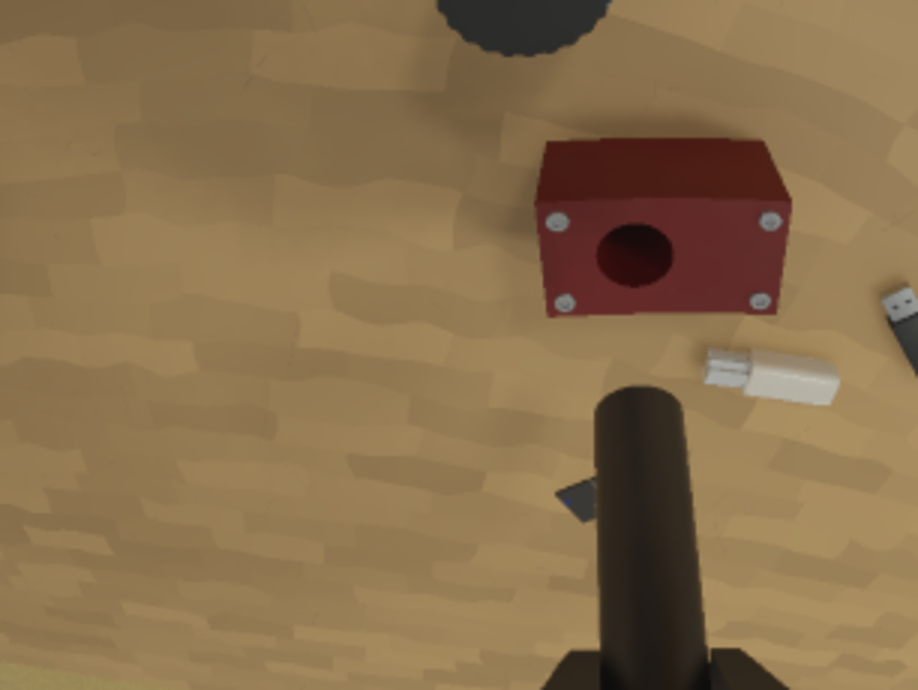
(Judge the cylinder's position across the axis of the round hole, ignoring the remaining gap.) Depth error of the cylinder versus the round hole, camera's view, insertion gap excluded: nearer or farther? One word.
farther
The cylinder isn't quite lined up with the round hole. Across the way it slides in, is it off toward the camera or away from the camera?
away
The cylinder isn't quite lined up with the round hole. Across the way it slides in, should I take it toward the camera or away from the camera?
toward
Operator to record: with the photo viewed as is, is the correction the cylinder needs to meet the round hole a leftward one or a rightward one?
Rightward
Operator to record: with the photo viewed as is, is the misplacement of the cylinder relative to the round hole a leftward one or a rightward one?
Leftward
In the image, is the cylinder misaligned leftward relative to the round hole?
Yes
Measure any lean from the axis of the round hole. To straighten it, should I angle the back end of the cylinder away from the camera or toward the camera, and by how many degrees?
Toward the camera, 7 degrees
